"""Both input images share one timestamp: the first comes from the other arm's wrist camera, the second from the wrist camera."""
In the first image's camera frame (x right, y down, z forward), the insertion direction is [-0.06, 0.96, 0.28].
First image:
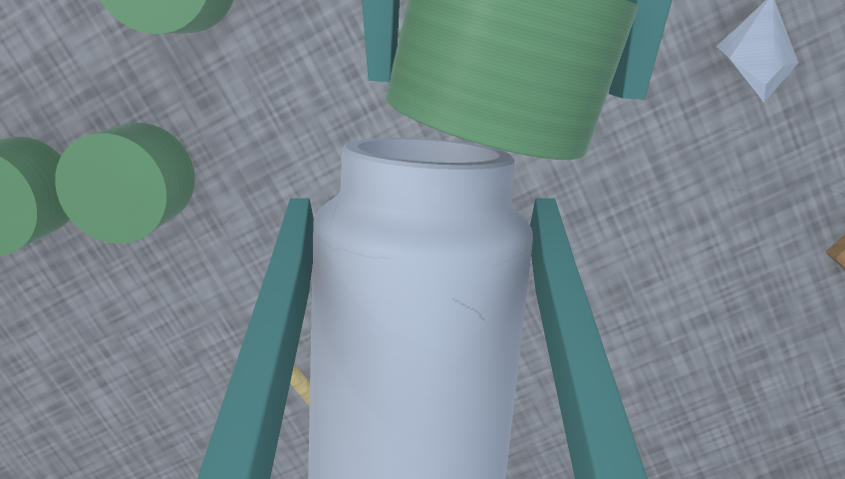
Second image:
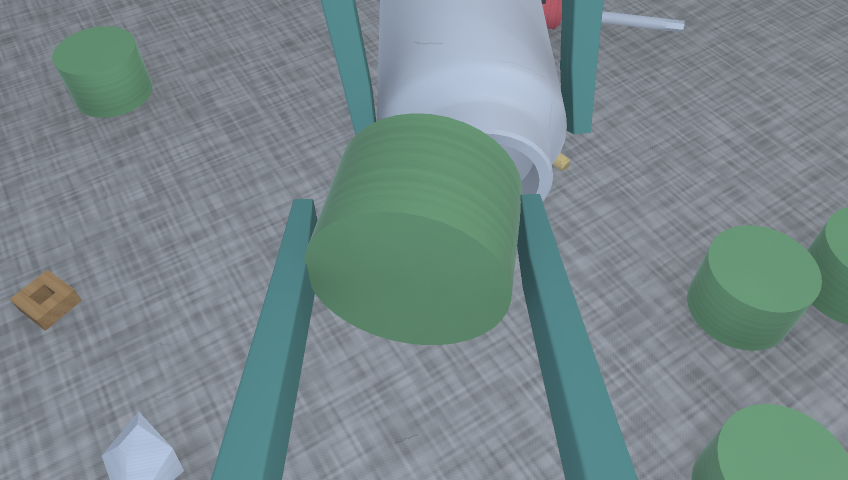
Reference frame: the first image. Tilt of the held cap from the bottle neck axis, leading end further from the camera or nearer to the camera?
Further
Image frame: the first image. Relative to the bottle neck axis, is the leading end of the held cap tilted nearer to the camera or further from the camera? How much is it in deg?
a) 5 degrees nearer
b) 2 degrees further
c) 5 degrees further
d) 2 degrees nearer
c
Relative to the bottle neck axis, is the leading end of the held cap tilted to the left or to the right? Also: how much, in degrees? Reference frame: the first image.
Left, 11 degrees
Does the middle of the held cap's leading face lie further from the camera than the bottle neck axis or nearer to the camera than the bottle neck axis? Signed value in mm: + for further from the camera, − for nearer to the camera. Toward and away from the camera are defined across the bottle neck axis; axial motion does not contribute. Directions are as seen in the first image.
-9
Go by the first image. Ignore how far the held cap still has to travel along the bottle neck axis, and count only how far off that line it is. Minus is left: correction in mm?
-11 mm
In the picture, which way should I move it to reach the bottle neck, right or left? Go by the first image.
left
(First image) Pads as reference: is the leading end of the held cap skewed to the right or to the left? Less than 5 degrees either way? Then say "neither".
Left
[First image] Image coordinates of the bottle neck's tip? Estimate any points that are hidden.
(428, 149)
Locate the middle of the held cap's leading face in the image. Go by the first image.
(485, 123)
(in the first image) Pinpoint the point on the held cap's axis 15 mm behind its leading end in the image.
(507, 48)
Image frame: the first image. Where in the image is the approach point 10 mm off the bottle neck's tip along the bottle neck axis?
(431, 102)
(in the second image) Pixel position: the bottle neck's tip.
(475, 187)
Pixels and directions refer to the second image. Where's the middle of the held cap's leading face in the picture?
(429, 187)
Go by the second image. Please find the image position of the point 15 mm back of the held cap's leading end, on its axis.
(418, 236)
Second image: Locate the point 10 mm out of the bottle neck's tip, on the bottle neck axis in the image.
(478, 219)
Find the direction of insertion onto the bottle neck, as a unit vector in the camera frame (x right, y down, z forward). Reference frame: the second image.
[-0.02, -0.80, 0.60]
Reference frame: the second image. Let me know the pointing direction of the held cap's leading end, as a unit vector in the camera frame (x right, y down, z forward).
[0.17, -0.74, 0.66]
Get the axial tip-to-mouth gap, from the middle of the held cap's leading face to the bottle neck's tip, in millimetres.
7 mm
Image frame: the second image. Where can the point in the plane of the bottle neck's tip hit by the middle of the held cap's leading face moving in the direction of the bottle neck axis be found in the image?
(429, 163)
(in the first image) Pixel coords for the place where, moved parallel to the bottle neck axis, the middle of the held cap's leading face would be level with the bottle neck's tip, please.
(482, 160)
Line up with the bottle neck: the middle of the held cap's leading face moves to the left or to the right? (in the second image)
Right
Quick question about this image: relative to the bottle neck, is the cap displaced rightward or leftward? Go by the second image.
It's displaced leftward.
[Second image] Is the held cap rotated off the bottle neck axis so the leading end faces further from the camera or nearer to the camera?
Further
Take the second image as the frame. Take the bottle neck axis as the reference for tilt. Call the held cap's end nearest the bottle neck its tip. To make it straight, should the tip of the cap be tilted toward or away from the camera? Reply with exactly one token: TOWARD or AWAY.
TOWARD
